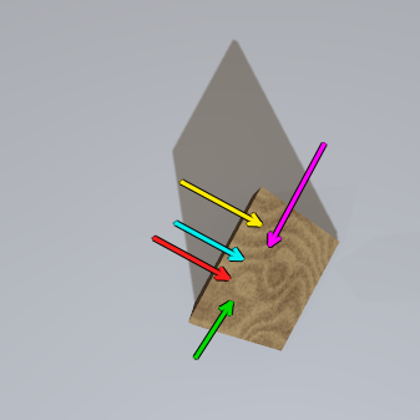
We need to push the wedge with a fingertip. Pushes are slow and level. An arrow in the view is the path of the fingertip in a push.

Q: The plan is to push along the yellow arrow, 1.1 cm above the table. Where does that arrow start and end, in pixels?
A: From [181, 182] to [259, 224]

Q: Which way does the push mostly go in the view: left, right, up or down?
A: right

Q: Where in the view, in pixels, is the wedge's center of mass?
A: [256, 268]

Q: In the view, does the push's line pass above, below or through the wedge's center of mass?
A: Above it

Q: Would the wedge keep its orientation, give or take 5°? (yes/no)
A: no
